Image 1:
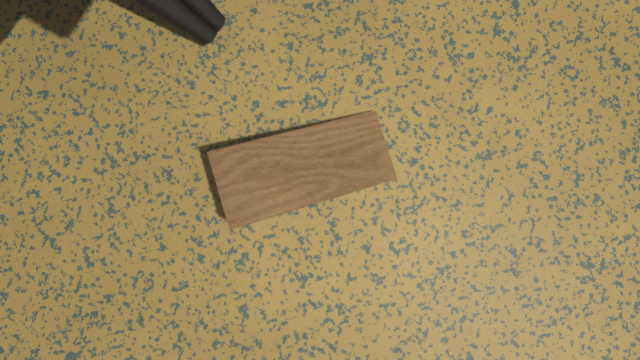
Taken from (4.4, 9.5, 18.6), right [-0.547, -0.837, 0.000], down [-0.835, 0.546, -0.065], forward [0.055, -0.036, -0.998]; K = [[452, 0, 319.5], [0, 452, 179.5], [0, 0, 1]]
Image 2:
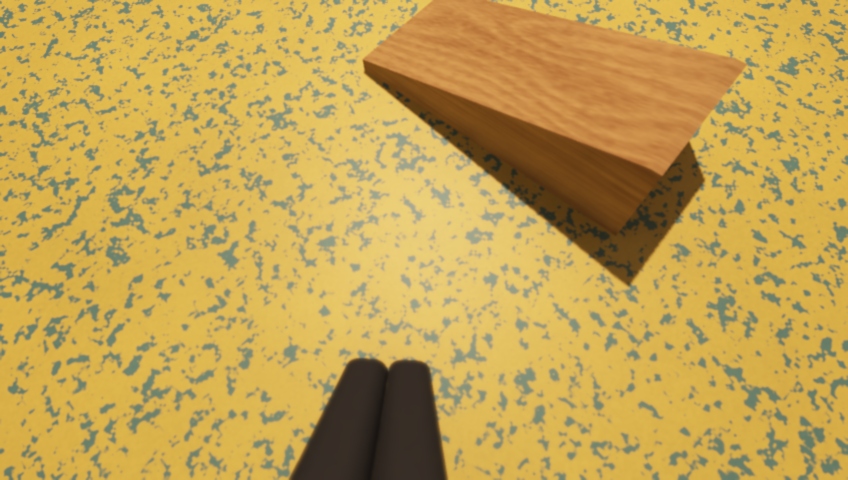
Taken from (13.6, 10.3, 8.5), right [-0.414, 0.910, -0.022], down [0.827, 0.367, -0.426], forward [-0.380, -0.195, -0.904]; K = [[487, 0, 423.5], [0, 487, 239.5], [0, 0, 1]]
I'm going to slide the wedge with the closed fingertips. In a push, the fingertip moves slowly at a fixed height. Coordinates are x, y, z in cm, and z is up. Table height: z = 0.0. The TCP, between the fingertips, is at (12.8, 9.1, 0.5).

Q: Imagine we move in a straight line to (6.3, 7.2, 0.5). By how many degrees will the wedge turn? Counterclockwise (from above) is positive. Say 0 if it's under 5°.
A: -23

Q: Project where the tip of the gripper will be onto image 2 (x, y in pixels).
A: (445, 65)

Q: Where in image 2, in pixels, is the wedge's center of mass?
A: (558, 98)

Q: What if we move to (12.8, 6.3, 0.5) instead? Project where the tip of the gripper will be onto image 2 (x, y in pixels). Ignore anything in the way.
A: (240, 316)

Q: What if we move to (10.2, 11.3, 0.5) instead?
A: (574, 294)
